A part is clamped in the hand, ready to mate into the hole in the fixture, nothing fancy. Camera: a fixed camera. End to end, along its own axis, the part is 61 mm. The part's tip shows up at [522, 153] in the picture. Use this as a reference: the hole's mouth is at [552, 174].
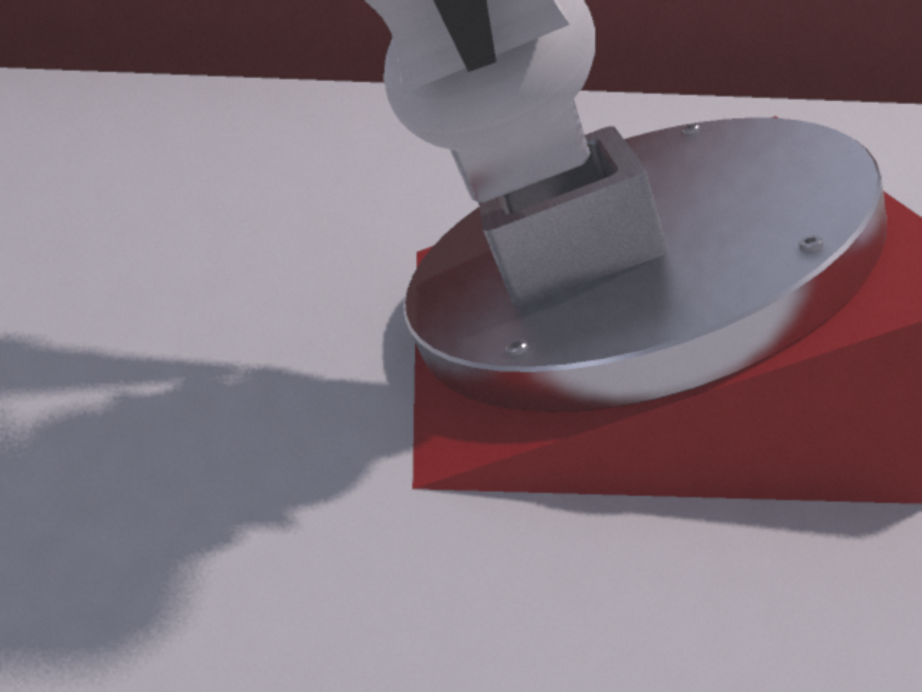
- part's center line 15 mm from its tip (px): [503, 102]
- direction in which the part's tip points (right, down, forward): [0.35, 0.65, 0.67]
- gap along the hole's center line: 15.2 mm
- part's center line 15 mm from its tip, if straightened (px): [502, 96]
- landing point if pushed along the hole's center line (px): [541, 206]
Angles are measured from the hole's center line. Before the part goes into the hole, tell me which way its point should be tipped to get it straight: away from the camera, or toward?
Toward
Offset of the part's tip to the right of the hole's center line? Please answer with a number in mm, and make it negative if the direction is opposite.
-5.6
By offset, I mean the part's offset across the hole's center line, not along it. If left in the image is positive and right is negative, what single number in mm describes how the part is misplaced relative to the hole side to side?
+5.6 mm
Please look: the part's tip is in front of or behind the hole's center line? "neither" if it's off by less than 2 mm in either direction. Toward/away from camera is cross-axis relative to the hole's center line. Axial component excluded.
in front
